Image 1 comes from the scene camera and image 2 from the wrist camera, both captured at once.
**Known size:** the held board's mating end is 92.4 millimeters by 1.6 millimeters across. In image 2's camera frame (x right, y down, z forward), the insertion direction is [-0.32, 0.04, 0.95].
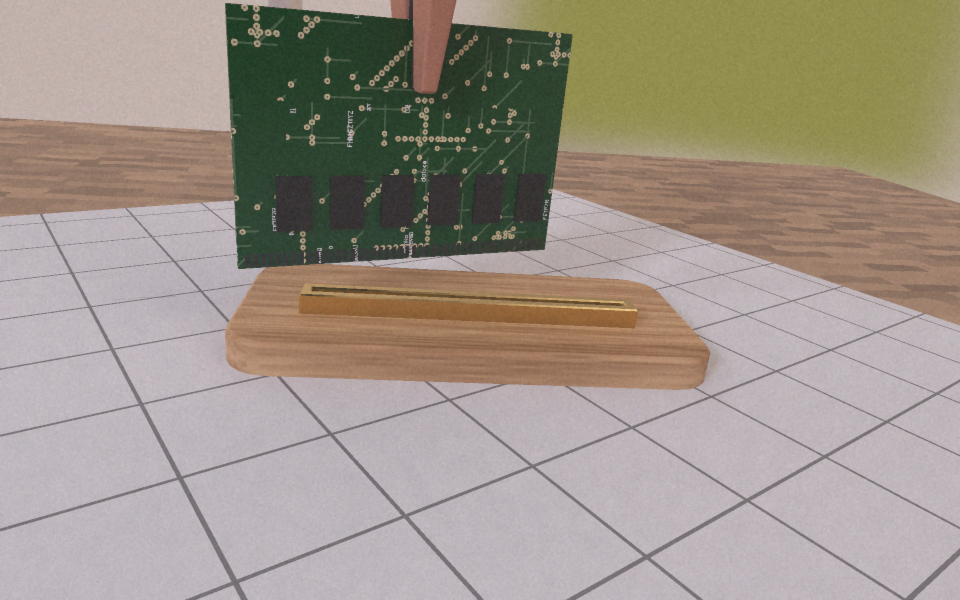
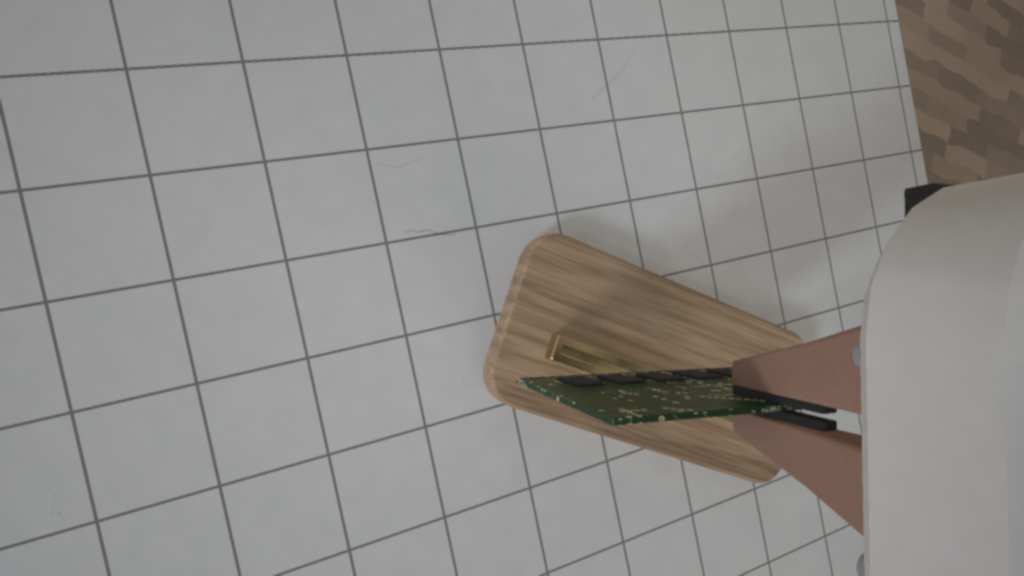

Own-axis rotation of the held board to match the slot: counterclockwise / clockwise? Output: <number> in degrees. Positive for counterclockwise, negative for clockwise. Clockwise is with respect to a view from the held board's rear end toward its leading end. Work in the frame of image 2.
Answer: -20
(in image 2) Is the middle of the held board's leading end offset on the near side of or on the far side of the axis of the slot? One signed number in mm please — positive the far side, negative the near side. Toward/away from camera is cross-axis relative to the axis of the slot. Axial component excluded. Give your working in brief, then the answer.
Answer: Image 2: leading end at [640, 373], slot at [669, 387]
Image 1: leading end at [405, 257], slot at [472, 296]
Let g be the gap along the axis, d the offset away from image 2's camera, and s the offset downward in image 2
s ≈ -2.6 mm
In image 2 it looks -10.3 mm out along the axis: 0.58 g + 0.82 d + 0.01 s = -10.3
In image 1 it looks 9.4 mm out along the axis: 0.93 g + 0.08 d - 0.35 s = 9.4
Solving: g = 10.9 mm, d = -20.2 mm
Answer: -20.2
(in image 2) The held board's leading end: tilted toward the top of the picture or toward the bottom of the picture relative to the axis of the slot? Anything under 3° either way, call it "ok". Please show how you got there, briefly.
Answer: Leading end at [640, 373]
50 mm back along its center line: [743, 397]
If it were straight, that would be at [743, 395]
The difference has a component of 2.6 px toward the bottom of the picture
At about 3.82 px/mm, that's 2.6 / 3.82 = 0.7 mm
Its rear end leans asin(0.7 / 50) = 1° that way, so its leading end points toward the top of the picture
Answer: ok
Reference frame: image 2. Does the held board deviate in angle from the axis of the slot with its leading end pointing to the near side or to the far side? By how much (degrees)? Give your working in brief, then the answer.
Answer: Leading end at [640, 373]
50 mm back along its center line: [743, 397]
If it were straight, that would be at [743, 395]
The difference has a component of 0.2 px to the near side
At about 3.09 px/mm, that's 0.2 / 3.09 = 0.1 mm
Its rear end leans asin(0.1 / 50) = 0° that way
Answer: 0°
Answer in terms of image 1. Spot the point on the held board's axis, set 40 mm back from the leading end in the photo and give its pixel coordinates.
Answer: [412, 116]
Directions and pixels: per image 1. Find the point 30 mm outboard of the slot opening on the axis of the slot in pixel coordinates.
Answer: [481, 197]
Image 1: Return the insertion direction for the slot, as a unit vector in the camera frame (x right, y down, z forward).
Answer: [-0.09, 0.93, 0.36]
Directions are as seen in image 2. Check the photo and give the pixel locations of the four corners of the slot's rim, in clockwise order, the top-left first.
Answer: [566, 346], [762, 416], [760, 423], [564, 354]
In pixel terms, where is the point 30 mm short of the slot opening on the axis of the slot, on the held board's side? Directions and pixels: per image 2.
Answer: [723, 399]
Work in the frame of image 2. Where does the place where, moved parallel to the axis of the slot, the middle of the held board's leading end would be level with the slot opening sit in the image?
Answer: [625, 370]
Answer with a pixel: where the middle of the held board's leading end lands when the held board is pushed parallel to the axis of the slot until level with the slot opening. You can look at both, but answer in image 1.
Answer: [403, 292]
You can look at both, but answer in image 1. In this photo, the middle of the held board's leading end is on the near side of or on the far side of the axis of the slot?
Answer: near side
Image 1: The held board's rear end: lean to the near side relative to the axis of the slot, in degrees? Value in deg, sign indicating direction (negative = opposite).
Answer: 1
